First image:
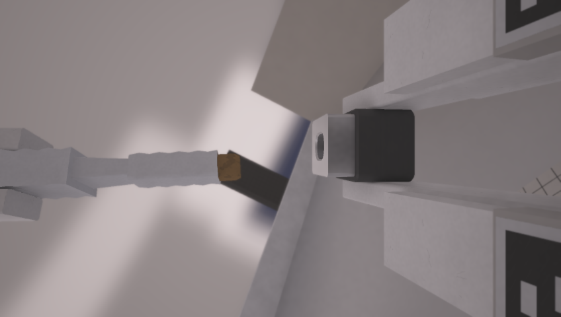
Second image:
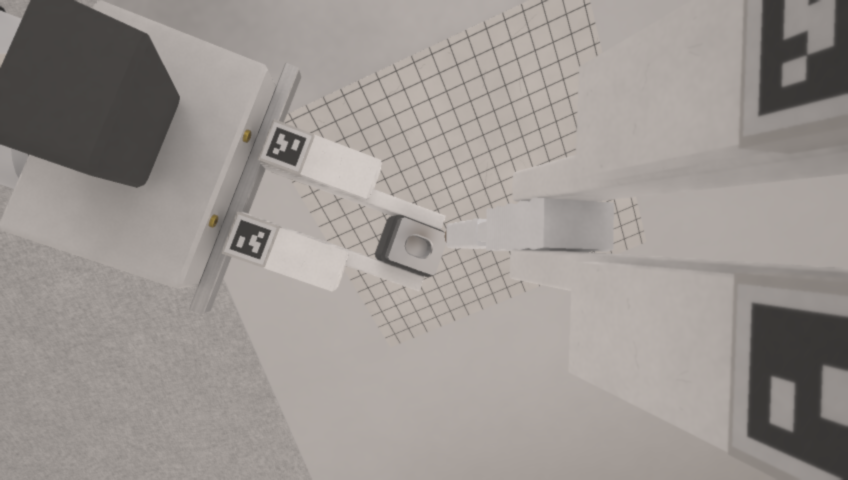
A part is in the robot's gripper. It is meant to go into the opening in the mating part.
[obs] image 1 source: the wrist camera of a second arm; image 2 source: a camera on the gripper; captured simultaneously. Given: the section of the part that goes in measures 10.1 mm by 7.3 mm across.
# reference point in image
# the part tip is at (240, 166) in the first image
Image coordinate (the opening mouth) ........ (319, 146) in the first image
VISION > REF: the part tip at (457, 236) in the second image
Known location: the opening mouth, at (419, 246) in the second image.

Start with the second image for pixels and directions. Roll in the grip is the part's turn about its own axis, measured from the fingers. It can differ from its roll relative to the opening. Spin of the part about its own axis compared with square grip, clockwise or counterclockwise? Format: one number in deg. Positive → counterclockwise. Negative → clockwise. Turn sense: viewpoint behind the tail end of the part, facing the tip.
0

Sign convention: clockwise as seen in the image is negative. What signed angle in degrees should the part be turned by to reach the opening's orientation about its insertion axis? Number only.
-18

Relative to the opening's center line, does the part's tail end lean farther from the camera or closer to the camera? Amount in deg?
1° farther

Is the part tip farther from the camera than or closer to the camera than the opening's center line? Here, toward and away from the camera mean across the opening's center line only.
Farther

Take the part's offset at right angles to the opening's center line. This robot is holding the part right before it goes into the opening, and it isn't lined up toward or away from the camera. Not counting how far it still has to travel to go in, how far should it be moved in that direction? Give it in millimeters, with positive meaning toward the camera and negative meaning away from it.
+7 mm

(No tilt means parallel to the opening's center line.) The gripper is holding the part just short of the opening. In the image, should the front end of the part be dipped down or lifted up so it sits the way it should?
up

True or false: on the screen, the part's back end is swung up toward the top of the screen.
True
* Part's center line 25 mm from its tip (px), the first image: (156, 170)
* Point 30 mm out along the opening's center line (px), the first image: (217, 146)
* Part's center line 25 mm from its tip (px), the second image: (486, 233)
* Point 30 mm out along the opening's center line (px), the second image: (442, 248)
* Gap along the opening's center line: 24 mm
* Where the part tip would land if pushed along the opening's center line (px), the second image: (437, 236)
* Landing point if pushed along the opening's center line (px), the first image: (315, 166)

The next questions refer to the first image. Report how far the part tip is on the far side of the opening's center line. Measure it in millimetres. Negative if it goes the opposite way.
+6

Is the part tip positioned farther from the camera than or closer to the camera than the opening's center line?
Farther

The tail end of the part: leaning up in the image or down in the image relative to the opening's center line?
Down

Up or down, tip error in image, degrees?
Up 2°
